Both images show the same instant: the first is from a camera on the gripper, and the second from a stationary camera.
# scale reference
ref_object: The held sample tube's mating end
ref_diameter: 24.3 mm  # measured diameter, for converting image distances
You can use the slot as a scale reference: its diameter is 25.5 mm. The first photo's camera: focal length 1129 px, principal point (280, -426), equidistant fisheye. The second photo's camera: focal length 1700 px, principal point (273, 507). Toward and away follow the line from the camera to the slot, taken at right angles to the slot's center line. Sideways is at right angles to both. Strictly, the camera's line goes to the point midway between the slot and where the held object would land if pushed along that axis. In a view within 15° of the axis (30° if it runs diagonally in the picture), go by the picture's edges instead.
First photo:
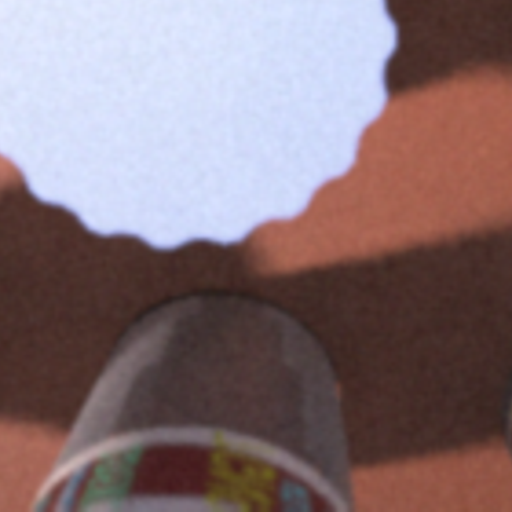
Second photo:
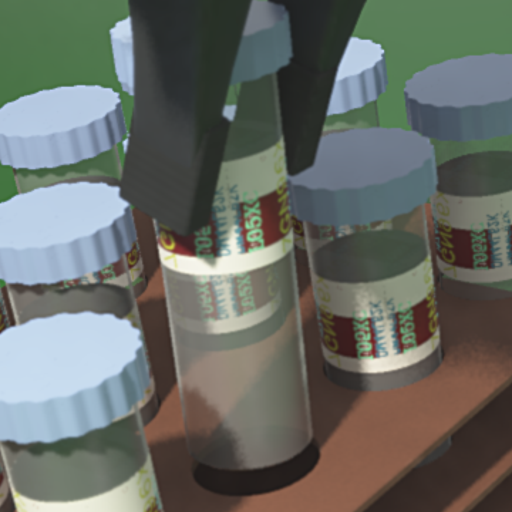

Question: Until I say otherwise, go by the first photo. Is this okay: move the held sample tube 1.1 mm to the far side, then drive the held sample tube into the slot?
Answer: No. Swing the held sample tube's rear end 4° left, pivoting on its tip. Then make that move, and guide it straight in.
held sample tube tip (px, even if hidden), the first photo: (220, 397)
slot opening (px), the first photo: (220, 395)
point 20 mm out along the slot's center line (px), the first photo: (191, 461)
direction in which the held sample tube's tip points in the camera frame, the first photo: [0.00, 0.37, 0.93]
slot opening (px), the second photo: (256, 460)
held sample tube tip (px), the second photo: (250, 443)
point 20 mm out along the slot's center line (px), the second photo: (239, 370)
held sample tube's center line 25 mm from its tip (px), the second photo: (235, 324)
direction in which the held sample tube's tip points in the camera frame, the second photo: [0.10, 0.86, 0.49]
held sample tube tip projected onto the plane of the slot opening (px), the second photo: (252, 457)
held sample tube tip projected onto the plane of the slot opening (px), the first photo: (224, 387)
